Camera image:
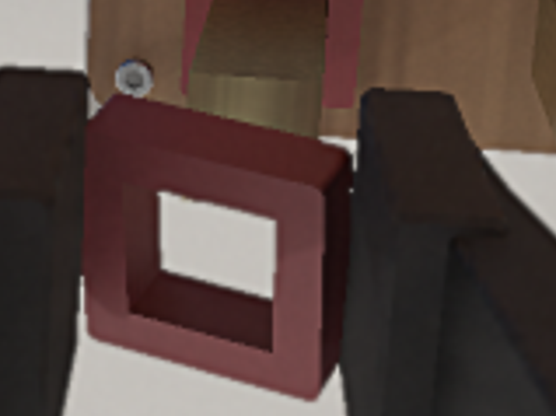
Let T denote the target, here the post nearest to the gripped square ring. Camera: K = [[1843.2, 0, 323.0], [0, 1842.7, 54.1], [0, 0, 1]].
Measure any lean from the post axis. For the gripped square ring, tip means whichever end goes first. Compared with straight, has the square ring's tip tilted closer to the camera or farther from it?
Closer to the camera.
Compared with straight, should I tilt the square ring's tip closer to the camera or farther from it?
Farther from the camera.
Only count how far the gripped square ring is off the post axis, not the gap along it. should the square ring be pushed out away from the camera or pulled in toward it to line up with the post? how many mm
pulled in toward the camera, 0.8 mm
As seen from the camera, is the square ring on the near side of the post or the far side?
far
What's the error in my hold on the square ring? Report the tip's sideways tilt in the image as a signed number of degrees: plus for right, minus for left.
18°
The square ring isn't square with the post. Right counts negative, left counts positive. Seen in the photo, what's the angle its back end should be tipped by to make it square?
-18°
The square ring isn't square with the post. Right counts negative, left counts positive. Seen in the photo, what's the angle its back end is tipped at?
18°
